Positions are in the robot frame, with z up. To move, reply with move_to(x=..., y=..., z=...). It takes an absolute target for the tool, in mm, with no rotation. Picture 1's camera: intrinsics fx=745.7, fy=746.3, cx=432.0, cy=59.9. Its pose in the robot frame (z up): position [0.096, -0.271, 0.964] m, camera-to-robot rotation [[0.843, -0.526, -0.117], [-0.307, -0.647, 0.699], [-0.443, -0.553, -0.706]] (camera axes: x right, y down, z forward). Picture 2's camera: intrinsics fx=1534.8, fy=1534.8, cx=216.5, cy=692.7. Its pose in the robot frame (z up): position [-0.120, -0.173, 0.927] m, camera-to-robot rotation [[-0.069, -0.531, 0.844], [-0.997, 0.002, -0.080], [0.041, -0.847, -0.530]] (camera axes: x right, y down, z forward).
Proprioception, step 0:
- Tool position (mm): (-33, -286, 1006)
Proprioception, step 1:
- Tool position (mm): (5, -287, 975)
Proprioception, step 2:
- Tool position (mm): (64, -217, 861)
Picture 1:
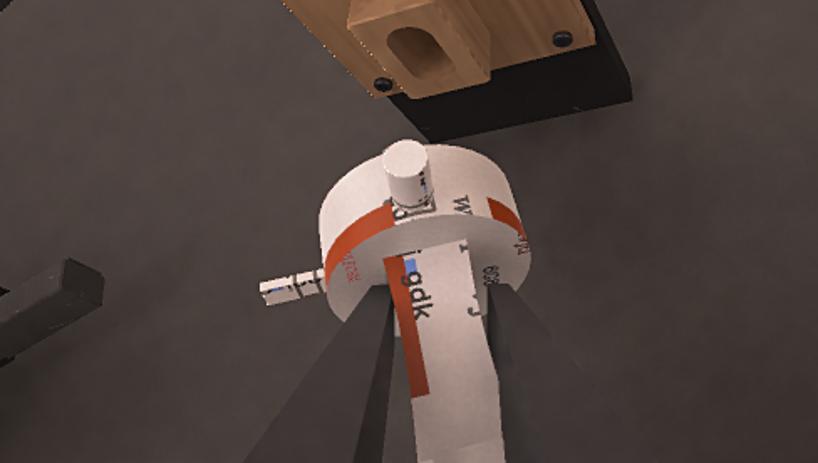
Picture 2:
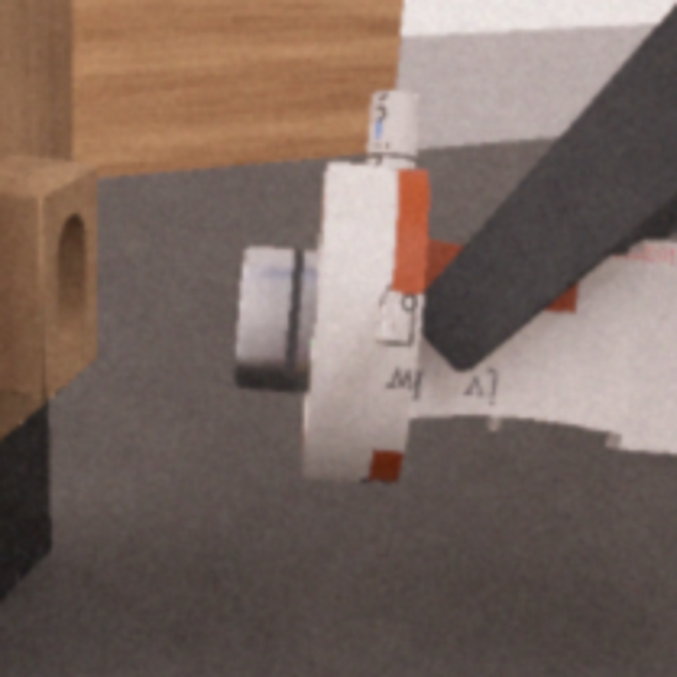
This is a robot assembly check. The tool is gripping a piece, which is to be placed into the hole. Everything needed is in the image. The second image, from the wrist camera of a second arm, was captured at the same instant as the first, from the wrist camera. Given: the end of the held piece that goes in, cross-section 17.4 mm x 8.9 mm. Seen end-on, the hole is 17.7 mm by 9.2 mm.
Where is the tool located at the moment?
(64, -217, 861)

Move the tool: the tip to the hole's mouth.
move_to(x=75, y=-196, z=862)

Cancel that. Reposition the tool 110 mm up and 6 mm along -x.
move_to(x=58, y=-217, z=971)
